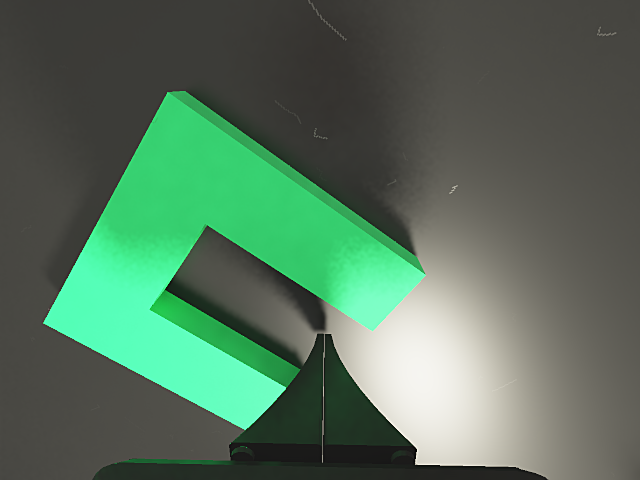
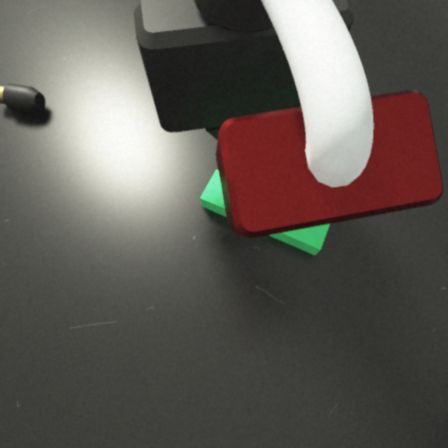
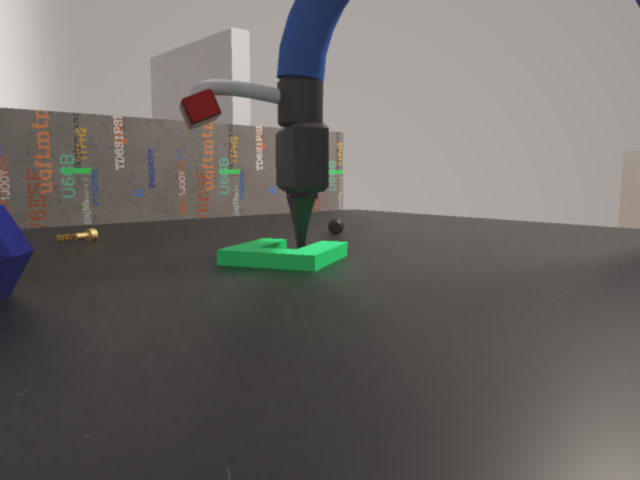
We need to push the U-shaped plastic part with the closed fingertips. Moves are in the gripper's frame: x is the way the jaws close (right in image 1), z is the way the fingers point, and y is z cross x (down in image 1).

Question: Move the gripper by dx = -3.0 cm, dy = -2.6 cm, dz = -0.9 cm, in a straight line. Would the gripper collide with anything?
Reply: No.
